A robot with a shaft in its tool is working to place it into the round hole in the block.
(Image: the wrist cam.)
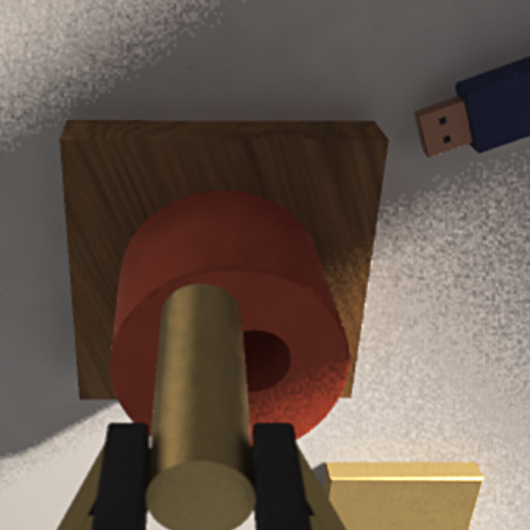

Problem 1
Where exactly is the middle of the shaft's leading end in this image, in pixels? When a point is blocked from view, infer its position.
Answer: x=201, y=317
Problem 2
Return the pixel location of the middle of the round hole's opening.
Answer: x=252, y=361
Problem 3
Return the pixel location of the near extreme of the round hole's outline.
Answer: x=249, y=330
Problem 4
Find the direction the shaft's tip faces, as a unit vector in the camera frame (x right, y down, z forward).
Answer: [0.02, -0.51, 0.86]
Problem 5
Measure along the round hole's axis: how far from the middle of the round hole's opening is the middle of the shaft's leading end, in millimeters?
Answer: 21.6 mm
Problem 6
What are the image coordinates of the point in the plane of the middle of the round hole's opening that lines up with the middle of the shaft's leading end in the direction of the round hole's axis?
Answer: x=197, y=260
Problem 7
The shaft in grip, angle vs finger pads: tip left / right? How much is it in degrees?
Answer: 0°
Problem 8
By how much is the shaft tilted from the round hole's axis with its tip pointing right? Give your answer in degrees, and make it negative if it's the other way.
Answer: 2
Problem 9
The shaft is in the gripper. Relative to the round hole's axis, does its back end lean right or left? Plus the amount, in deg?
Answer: 2° left
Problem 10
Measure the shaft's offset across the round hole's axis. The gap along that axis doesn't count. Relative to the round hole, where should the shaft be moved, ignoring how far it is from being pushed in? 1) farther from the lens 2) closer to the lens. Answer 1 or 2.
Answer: 1
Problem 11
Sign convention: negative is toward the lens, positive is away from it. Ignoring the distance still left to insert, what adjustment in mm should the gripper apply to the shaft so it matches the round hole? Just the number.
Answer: 27.5
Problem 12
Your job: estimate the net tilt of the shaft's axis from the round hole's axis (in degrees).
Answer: 3
